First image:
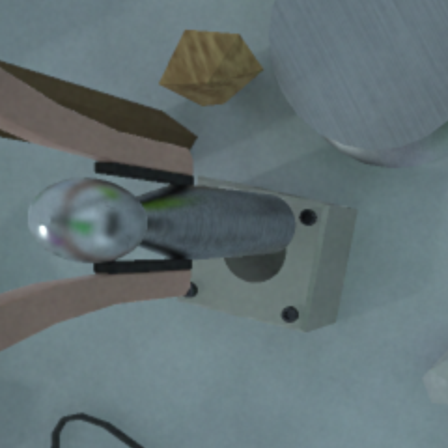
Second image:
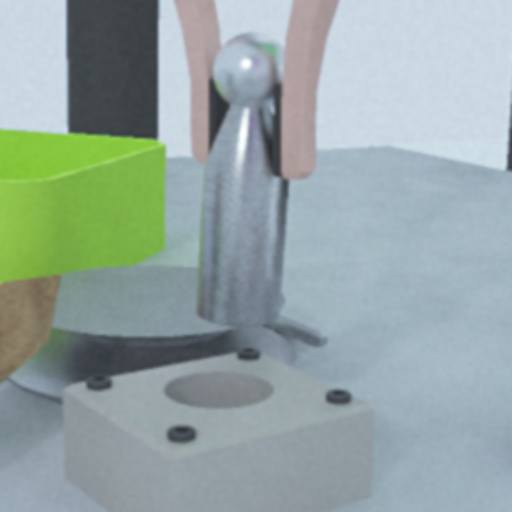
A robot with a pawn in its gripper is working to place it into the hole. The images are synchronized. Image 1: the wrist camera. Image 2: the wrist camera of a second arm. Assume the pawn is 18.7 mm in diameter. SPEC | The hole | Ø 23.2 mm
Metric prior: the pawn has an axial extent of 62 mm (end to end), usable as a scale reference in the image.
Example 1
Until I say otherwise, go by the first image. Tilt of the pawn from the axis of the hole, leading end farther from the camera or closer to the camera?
Farther
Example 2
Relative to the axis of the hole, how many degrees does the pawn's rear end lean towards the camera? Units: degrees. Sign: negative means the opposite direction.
2
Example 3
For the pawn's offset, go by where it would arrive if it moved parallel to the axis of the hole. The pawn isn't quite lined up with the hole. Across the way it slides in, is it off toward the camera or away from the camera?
toward
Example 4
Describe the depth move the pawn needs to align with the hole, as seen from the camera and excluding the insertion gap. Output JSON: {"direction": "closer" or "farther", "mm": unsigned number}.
{"direction": "farther", "mm": 13}
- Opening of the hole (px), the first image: (254, 249)
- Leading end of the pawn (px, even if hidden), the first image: (267, 224)
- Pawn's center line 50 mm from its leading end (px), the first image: (110, 221)
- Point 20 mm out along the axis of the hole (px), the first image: (206, 250)
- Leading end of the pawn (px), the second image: (238, 315)
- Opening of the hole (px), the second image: (219, 389)
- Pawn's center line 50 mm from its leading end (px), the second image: (252, 89)
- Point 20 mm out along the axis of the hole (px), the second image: (220, 297)
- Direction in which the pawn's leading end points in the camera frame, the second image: [-0.09, 0.97, 0.21]
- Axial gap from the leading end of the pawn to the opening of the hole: 12 mm
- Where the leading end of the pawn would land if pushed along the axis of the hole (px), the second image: (237, 366)
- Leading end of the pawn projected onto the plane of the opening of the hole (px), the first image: (291, 225)
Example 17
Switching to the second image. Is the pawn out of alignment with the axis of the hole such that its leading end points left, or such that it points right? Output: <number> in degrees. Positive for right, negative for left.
-2
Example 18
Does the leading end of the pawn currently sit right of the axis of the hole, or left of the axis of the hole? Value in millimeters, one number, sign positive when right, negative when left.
4
